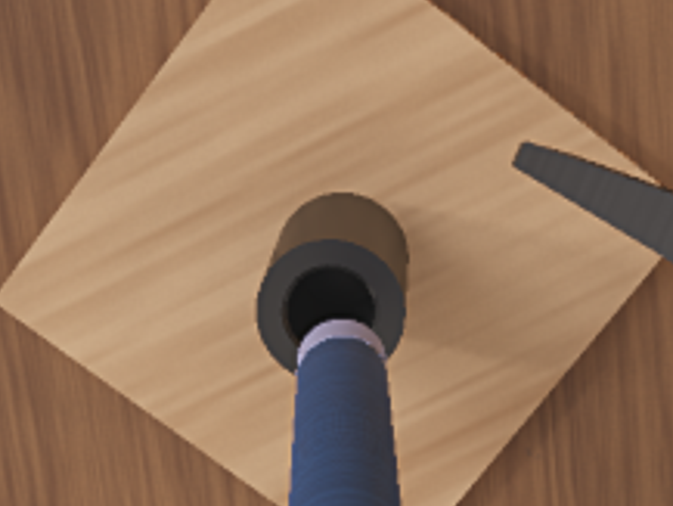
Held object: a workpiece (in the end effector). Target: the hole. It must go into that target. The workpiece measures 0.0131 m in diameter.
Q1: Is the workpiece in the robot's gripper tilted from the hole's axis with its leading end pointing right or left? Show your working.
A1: Leading end at (341, 360)
50 mm back along its center line: (344, 472)
If it were straight, that would be at (322, 473)
The difference has a component of 21.4 px right
At about 8.19 px/mm, that's 21.4 / 8.19 = 2.6 mm
Its tail end leans asin(2.6 / 50) = 3° that way, so its leading end points left
Answer: left

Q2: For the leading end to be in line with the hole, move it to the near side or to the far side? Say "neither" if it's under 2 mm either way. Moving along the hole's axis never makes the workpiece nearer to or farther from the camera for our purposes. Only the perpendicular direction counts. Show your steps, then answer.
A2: Leading end at (341, 360), hole at (330, 312)
Gap along the axis ≈ 21.2 mm
Pushed straight in, it lands at (348, 323)
Its miss has a component of 7.1 px to the far side
Scale that way ≈ 6.07 px/mm
Offset = 7.1 / 6.07 = 1.2 mm
Answer: neither

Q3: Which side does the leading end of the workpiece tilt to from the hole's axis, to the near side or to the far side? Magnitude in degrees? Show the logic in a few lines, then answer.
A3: If it were straight, the workpiece would be seen about 16° from end-on
It's seen about 16° from end-on
Its tail end leans 16 - 16 = 0°
Answer: 0°
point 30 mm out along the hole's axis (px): (319, 365)
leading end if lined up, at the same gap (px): (322, 349)
